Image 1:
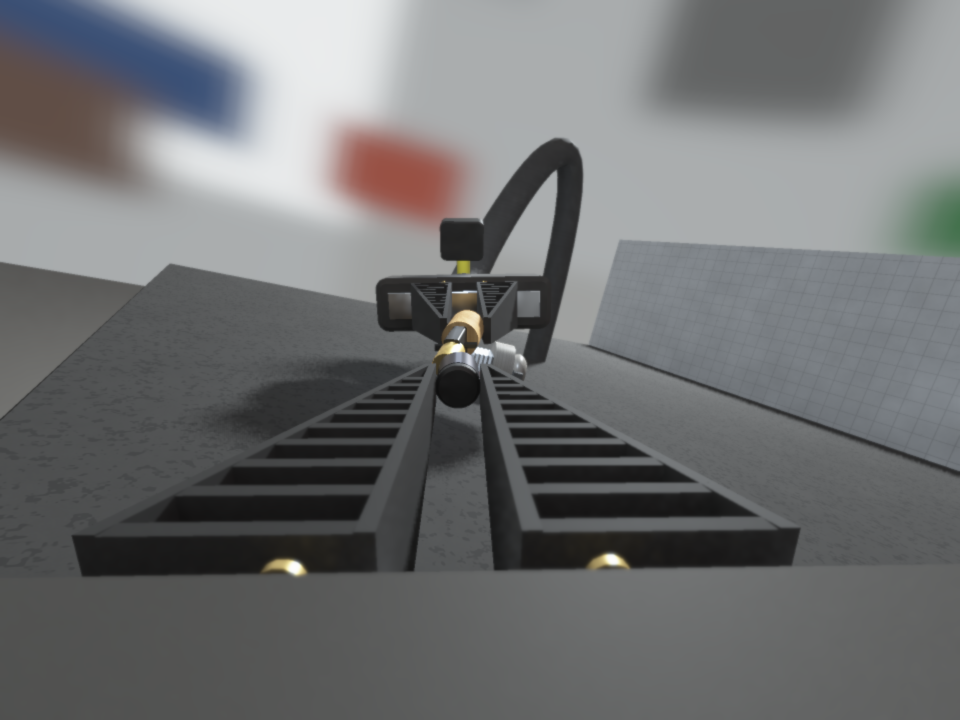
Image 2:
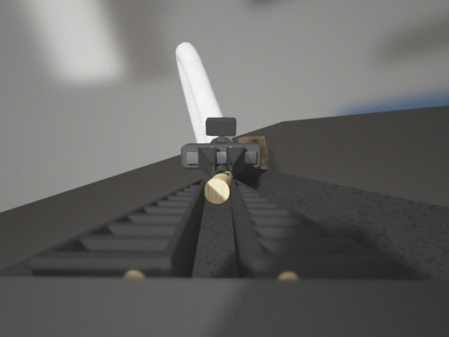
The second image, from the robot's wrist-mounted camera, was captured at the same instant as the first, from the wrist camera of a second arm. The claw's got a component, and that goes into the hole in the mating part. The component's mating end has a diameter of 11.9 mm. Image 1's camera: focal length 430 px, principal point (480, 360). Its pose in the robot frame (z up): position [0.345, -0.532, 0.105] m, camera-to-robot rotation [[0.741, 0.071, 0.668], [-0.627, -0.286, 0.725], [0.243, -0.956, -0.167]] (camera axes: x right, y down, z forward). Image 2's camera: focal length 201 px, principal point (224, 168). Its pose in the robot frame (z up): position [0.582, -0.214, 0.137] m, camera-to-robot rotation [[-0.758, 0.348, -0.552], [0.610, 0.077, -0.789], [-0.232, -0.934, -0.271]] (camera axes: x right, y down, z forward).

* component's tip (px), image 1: (444, 366)
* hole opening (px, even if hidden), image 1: (458, 370)
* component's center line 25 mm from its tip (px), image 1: (454, 349)
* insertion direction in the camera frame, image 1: [0.04, 0.25, -0.97]
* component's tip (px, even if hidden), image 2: (227, 176)
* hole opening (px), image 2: (222, 175)
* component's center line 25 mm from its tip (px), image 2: (224, 180)
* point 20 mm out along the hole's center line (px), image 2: (222, 180)
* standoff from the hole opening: 5.4 mm
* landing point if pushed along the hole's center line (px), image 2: (227, 175)
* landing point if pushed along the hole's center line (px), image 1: (444, 369)
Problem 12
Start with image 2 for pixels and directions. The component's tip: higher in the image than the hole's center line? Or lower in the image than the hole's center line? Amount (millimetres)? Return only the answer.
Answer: higher, 0.5 mm
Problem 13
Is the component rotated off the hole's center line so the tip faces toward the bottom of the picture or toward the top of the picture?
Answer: down
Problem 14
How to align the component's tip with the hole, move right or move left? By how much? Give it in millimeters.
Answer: left, 6.0 mm
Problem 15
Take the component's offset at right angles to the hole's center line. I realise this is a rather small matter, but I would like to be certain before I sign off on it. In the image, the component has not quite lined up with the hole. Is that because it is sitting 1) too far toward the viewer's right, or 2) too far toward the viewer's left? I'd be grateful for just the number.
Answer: 1
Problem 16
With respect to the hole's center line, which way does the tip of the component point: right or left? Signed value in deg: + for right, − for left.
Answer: 8.8
